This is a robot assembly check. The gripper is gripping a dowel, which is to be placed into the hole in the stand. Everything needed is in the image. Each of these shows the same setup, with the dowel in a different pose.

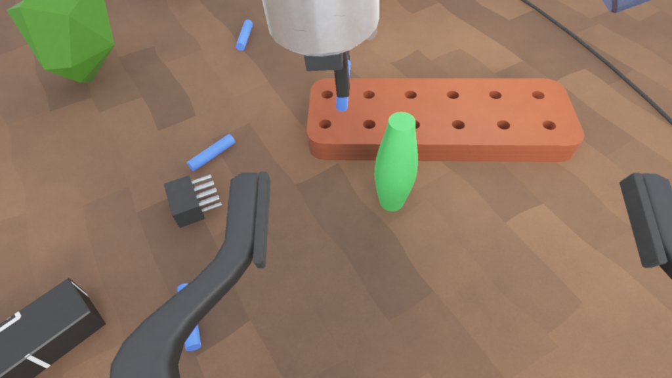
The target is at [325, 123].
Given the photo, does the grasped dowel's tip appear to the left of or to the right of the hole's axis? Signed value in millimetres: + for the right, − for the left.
9.3
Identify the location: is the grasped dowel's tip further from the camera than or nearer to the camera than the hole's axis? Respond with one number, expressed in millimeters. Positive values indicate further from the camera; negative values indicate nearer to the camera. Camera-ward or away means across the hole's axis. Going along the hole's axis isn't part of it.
0.6
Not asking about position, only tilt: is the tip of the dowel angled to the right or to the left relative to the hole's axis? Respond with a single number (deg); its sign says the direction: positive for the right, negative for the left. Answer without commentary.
-3
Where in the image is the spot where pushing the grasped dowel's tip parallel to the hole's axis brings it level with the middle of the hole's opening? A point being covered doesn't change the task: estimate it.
[342, 122]

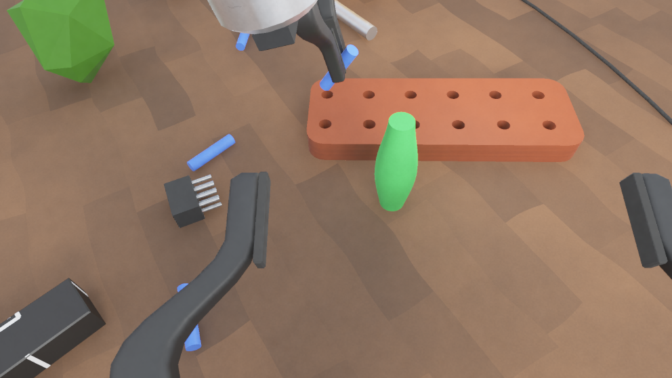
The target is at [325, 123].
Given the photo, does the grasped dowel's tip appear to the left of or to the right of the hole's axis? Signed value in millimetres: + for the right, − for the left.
1.2
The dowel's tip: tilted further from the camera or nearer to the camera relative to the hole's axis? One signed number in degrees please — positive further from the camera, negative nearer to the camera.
13
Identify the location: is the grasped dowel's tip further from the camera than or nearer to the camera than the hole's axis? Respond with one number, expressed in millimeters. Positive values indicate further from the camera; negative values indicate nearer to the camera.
3.4
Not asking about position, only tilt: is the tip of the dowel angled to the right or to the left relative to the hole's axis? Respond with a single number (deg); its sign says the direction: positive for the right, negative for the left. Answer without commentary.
-29
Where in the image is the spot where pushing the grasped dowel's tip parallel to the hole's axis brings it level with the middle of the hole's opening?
[327, 119]

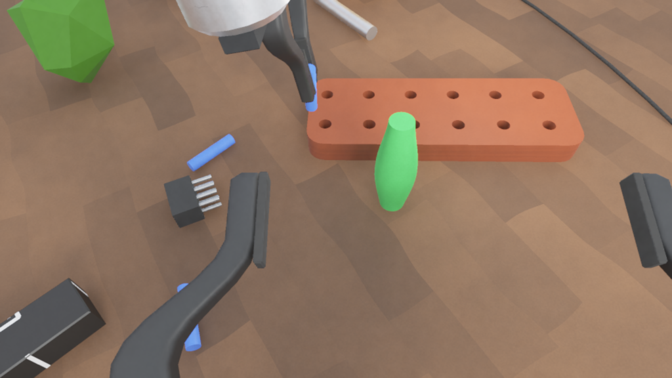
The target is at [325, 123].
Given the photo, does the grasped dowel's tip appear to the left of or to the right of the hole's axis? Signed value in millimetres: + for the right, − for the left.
-6.6
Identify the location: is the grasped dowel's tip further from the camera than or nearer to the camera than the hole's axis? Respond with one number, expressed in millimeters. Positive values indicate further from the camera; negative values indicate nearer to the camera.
1.0
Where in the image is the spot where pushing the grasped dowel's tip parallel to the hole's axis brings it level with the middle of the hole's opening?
[313, 123]

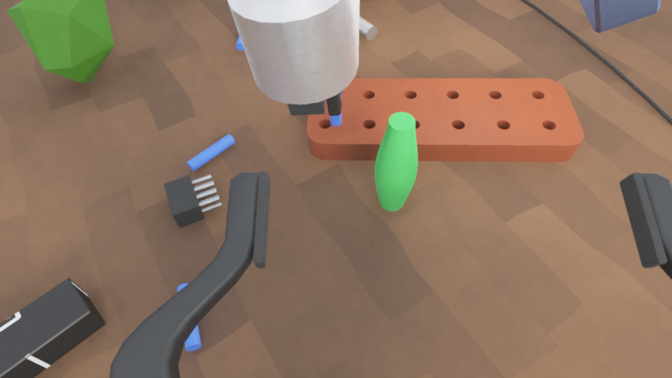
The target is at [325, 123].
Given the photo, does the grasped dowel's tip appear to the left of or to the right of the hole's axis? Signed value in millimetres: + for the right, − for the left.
6.0
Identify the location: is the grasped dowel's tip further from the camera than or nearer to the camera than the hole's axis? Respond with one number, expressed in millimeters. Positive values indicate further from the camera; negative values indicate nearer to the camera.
-0.9
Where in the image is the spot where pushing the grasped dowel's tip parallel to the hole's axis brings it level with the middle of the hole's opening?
[336, 124]

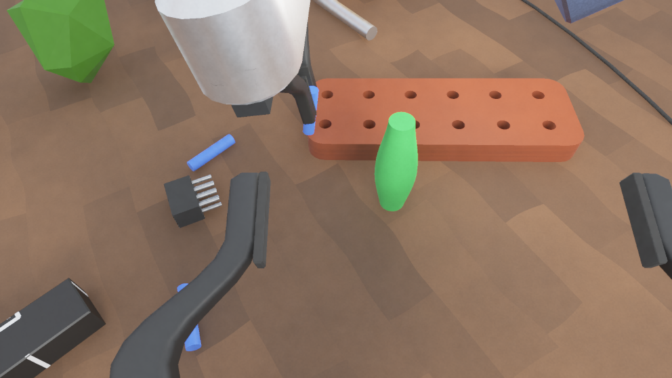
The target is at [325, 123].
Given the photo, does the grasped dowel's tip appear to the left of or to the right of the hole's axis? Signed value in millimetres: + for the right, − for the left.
-9.3
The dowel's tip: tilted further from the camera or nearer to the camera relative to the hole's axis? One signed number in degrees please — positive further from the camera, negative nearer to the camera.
-1
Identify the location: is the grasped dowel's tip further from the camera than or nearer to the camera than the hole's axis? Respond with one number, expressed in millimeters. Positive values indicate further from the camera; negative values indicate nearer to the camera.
-5.1
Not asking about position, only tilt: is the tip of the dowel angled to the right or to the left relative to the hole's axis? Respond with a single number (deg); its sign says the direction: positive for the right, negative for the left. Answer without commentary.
-8
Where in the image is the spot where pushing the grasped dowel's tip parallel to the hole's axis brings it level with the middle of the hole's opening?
[308, 132]

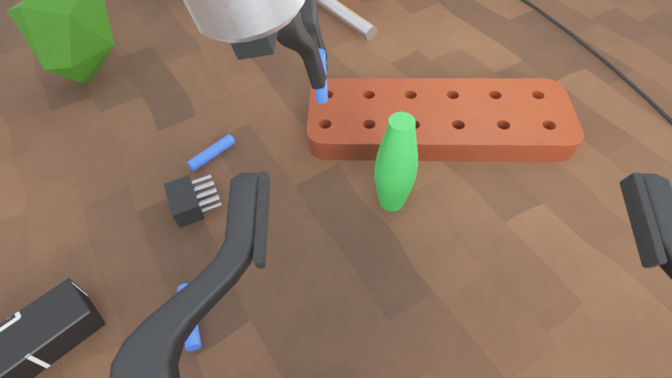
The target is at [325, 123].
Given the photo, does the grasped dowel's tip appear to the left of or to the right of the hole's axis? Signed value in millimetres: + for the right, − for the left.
-0.9
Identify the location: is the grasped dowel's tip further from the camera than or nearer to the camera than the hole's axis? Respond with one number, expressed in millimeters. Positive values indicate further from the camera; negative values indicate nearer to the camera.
-1.6
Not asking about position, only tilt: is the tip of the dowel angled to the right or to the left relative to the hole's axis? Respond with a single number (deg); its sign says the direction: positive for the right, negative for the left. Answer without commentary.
0
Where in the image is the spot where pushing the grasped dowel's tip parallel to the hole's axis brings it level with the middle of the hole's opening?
[323, 126]

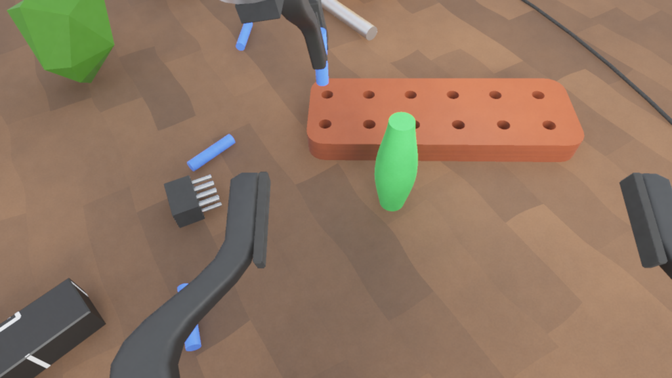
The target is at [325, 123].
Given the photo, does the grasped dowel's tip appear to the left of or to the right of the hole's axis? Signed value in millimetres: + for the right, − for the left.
0.0
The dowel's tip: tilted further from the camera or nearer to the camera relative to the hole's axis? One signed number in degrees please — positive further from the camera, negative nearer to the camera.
0
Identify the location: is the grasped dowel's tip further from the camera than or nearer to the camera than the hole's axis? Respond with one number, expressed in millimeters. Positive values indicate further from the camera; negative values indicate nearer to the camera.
0.0
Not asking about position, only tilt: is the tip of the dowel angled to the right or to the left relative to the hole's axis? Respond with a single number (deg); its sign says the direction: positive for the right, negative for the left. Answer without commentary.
0
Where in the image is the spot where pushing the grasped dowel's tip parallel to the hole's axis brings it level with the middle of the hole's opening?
[325, 123]

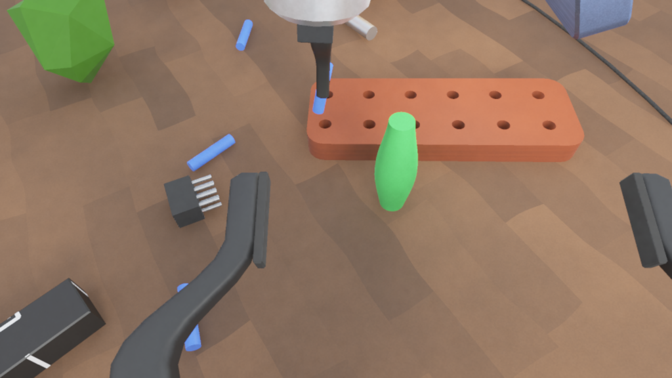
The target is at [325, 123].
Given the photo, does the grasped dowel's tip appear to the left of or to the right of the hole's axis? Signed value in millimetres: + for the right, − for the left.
-3.3
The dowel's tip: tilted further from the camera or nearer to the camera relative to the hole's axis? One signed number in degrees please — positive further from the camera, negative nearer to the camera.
-5
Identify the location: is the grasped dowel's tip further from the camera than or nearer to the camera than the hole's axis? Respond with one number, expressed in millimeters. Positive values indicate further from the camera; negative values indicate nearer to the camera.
2.7
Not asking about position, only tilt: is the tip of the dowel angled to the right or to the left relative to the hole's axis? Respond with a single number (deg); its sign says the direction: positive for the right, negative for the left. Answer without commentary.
-12
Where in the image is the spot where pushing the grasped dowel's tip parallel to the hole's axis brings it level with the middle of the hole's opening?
[318, 120]
